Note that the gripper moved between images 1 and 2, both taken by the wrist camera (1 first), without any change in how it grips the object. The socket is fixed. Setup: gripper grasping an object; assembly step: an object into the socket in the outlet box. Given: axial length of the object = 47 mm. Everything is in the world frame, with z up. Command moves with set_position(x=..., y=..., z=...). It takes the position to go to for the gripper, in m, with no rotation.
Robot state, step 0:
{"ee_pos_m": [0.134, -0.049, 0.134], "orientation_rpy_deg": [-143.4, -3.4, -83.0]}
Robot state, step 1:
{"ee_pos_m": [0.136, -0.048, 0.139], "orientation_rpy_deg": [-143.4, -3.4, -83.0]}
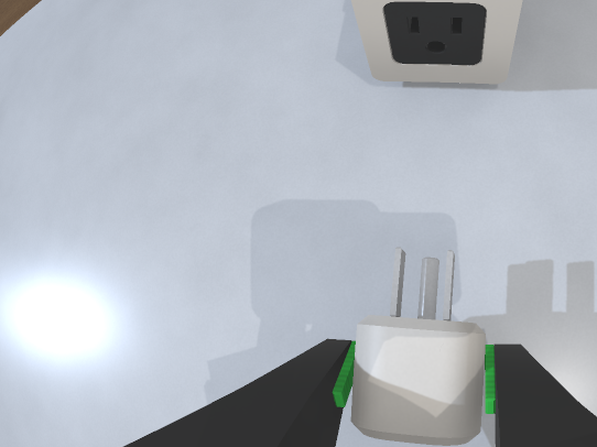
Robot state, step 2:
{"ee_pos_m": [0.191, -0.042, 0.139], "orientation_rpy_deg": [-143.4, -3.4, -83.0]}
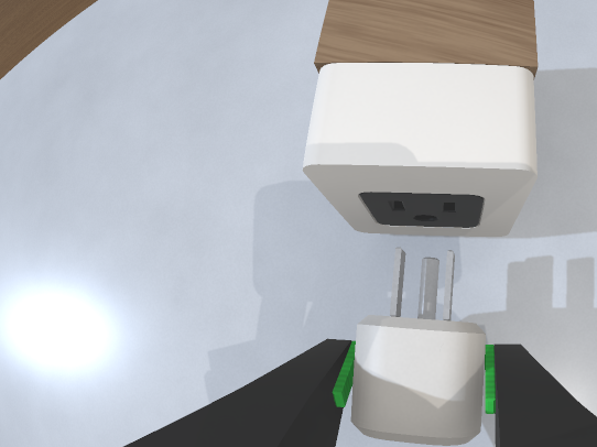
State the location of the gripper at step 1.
[0.136, -0.048, 0.139]
